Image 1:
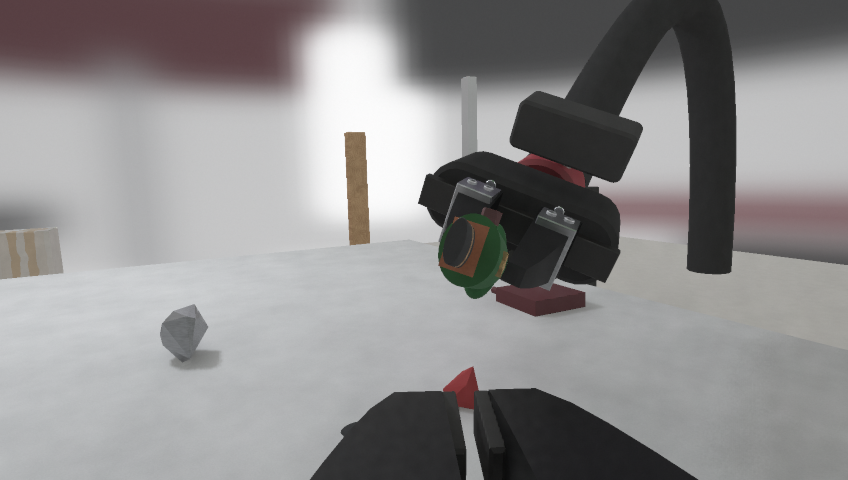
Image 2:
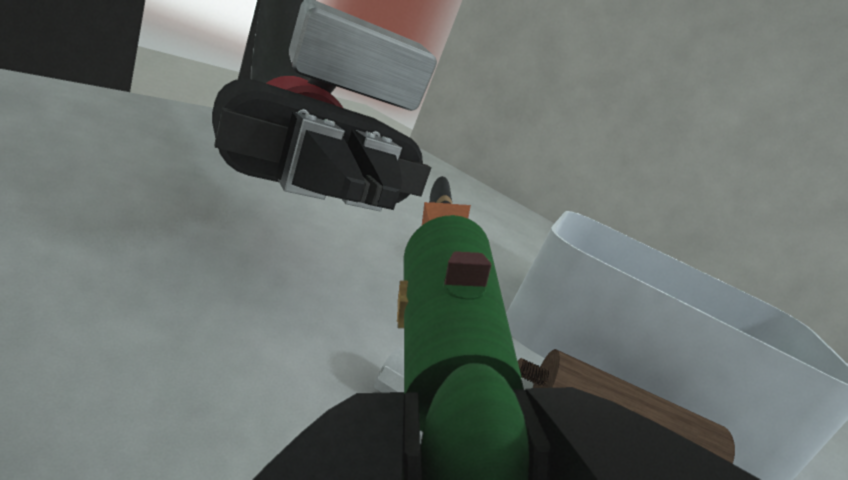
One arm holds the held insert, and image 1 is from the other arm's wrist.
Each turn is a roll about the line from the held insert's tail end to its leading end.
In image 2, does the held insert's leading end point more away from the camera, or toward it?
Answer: away

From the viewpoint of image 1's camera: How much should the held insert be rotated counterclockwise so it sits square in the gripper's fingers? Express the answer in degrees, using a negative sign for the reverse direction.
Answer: -5

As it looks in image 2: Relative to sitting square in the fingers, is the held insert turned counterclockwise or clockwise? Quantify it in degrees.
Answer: 5 degrees clockwise

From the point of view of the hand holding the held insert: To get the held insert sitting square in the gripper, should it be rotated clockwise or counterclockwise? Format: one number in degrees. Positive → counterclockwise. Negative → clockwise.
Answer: 5

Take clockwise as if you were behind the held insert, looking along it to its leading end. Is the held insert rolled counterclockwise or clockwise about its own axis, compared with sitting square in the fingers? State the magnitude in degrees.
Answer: 5 degrees clockwise
